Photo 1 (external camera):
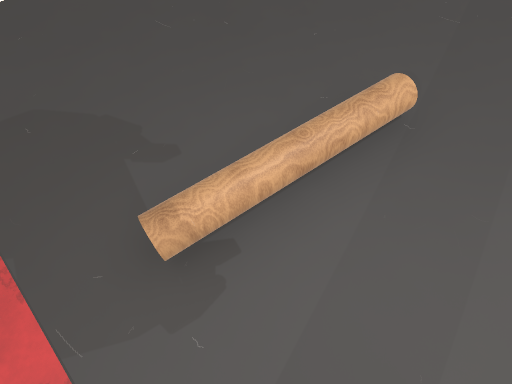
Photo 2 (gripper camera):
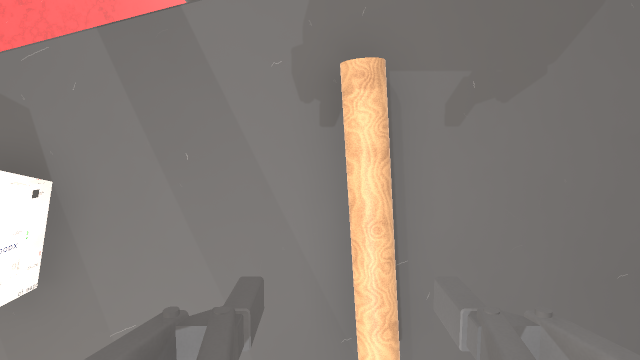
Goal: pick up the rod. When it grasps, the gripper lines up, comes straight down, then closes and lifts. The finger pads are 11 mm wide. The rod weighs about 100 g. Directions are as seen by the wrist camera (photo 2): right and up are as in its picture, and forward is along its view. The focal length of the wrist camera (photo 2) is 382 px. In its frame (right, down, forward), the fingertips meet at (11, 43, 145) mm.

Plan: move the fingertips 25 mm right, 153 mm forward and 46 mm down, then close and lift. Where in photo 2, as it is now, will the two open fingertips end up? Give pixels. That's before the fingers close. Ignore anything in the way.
(324, 295) and (407, 295)

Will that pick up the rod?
Yes

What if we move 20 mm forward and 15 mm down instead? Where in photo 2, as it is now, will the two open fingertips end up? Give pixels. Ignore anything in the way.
(271, 314) and (419, 314)

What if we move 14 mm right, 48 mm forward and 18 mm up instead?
(306, 229) and (433, 229)

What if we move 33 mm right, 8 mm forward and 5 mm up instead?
(349, 274) and (510, 274)
